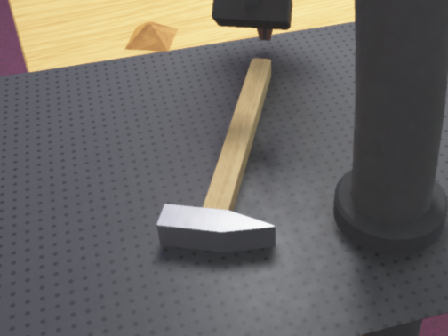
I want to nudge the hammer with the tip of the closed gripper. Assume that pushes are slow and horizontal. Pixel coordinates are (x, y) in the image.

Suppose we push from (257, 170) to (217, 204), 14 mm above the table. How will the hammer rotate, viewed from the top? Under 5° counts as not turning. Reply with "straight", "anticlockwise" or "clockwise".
anticlockwise
